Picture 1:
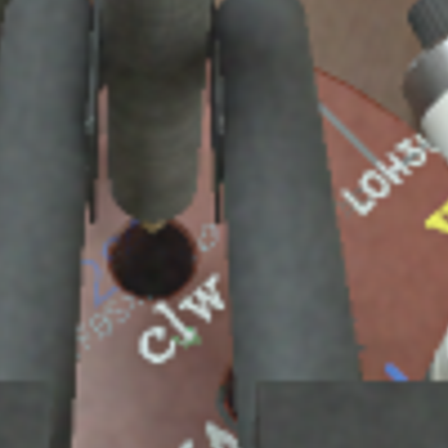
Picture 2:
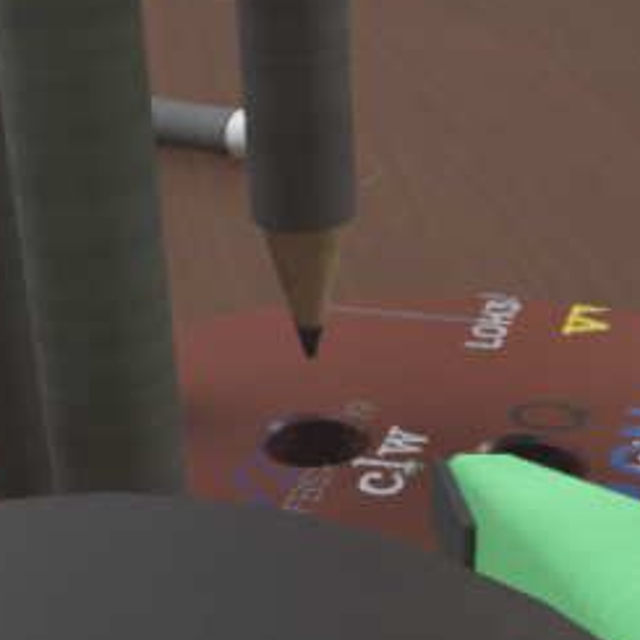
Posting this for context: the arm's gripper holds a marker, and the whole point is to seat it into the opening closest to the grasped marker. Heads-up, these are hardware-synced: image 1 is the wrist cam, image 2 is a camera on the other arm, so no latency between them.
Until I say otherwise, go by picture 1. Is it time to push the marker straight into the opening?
Yes. It's lined up and straight, so guide it straight in.
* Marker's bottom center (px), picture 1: (152, 230)
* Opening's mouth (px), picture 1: (152, 257)
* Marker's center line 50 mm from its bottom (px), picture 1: (154, 86)
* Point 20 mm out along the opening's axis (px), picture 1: (152, 210)
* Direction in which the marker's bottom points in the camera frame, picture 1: [-0.01, 0.53, 0.85]
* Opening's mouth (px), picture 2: (315, 439)
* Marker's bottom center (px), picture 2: (310, 356)
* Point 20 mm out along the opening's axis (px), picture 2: (307, 299)
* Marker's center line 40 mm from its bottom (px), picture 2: (294, 48)
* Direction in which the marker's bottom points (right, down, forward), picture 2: [0.08, 0.90, 0.44]
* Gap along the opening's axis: 12.1 mm
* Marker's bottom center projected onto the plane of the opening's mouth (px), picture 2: (315, 439)
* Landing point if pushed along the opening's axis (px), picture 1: (152, 257)
